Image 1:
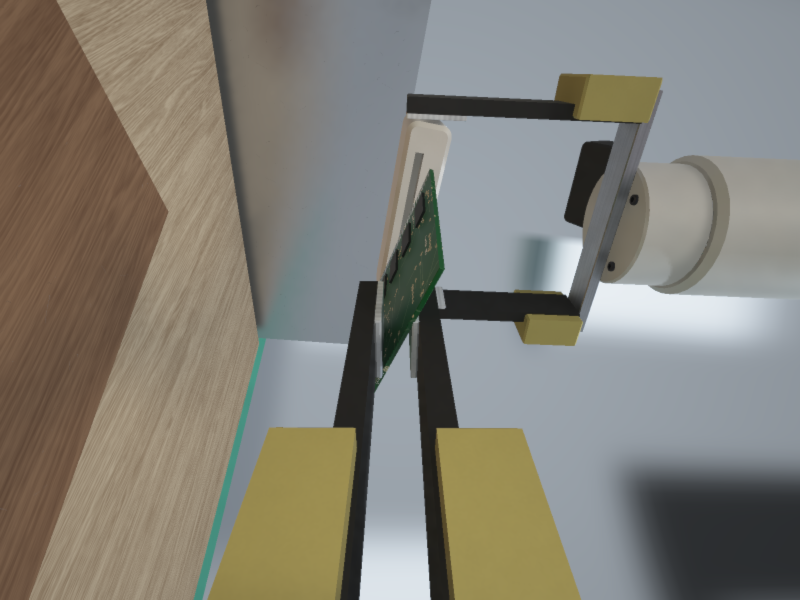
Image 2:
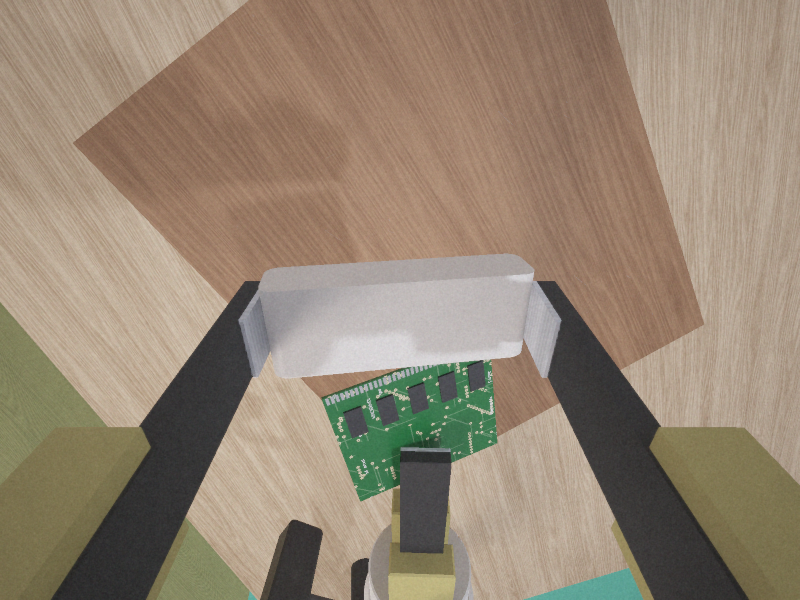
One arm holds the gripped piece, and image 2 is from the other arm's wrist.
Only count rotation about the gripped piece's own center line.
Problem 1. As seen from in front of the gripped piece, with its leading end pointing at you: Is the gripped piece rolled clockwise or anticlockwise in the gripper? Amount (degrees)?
20° anticlockwise

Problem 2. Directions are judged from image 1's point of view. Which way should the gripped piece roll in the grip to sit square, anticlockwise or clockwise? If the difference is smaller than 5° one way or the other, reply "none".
Anticlockwise

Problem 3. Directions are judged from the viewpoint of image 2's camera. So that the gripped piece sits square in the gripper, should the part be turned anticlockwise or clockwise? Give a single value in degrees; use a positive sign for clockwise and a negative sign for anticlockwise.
20

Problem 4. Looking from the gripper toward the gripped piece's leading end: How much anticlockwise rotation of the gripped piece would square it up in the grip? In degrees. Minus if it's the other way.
20
